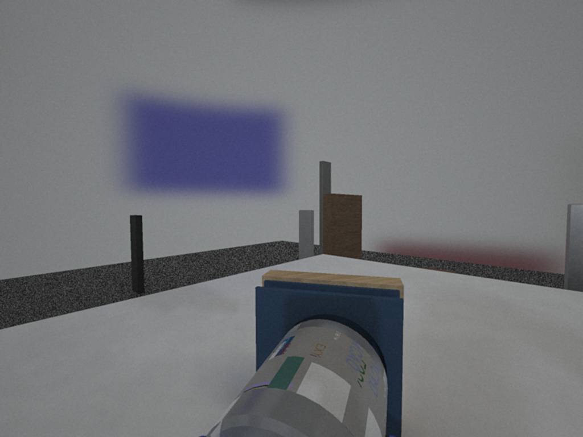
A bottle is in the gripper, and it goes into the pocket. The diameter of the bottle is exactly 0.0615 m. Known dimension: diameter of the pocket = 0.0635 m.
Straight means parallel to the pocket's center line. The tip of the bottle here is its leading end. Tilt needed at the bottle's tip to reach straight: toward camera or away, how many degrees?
Away, 4°
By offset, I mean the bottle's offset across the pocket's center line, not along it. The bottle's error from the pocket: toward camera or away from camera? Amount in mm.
Toward camera, 3.2 mm.
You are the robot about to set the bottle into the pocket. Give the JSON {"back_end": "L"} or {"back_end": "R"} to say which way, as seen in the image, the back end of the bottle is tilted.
{"back_end": "L"}
